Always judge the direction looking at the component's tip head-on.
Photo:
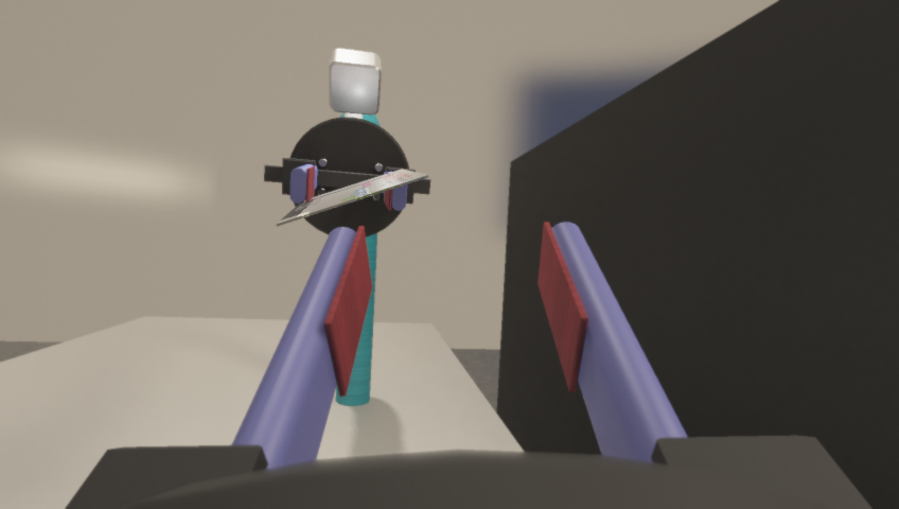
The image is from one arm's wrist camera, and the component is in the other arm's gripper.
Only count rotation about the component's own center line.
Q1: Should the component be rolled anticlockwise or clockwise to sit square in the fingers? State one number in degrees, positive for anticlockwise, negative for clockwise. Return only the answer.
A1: -22

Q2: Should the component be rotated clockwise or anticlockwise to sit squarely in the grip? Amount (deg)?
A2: Clockwise, 22 deg
